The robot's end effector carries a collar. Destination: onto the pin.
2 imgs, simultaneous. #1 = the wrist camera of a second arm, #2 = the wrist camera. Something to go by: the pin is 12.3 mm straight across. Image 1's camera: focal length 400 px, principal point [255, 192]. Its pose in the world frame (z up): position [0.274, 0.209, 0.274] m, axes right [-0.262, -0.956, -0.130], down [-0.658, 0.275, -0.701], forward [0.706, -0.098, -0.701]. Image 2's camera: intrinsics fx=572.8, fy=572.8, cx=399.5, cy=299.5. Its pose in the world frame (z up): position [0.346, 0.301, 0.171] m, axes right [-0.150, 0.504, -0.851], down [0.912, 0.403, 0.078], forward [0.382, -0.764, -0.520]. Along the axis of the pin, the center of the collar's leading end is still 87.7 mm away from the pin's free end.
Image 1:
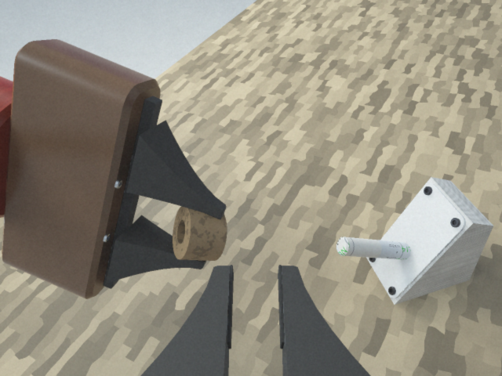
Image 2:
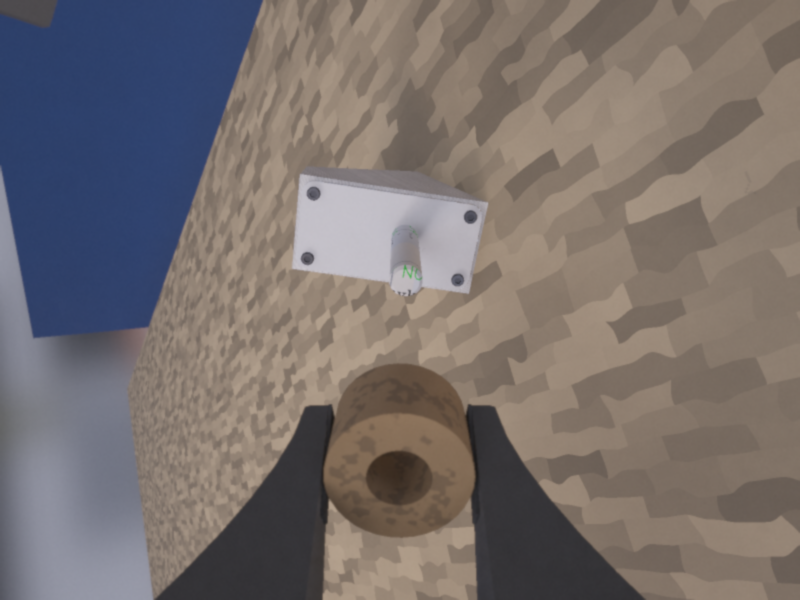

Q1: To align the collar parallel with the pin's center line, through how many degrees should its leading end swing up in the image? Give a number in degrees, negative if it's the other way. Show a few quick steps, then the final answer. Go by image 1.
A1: Leading end at [216, 234]
10 mm back along its center line: [199, 233]
If it were straight, that would be at [198, 233]
The difference has a component of 0.1 px down in the image
At about 1.87 px/mm, that's 0.1 / 1.87 = 0.1 mm
Its back end leans asin(0.1 / 10) = 1° that way, so its leading end points up in the image
=> -1
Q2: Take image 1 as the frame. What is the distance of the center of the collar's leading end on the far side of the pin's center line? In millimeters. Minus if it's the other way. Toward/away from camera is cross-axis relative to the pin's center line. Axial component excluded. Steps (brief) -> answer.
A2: Image 1: leading end at [216, 234], pin at [341, 246]
Image 2: leading end at [400, 420], pin at [406, 281]
Let g be the gap along the axis, d the offset away from image 1's camera, and s the offset downward in image 1
s ≈ -1.3 mm
In image 1 it looks 67.2 mm out along the axis: 0.78 g + 0.63 d = 67.2
In image 2 it looks -2.1 mm across the axis (right is positive): 0.57 d + 0.82 s = -2.1
Solving: g = 87.6 mm, d = -1.8 mm
=> -1.8
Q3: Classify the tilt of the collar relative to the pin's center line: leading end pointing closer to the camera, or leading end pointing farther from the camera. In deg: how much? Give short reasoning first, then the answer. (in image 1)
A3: If it were straight, the collar would be seen about 69° from end-on
It's seen about 67° from end-on
Its back end leans 69 - 67 = 2° closer to the camera, so its leading end points farther from the camera
=> 2° farther
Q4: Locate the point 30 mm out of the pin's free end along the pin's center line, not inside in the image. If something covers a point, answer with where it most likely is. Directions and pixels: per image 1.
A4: [302, 243]
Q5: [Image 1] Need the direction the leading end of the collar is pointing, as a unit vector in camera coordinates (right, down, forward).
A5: [0.87, 0.12, 0.47]
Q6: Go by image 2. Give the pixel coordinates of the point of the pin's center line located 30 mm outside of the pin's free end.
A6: [407, 315]
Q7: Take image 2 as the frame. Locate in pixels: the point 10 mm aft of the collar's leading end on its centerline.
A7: [399, 447]
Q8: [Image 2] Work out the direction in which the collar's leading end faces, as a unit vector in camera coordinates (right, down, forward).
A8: [0.01, -0.36, 0.93]
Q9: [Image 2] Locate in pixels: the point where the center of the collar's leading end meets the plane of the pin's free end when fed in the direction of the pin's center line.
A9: [400, 280]
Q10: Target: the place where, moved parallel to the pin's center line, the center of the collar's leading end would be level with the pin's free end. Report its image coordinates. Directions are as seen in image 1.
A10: [343, 244]
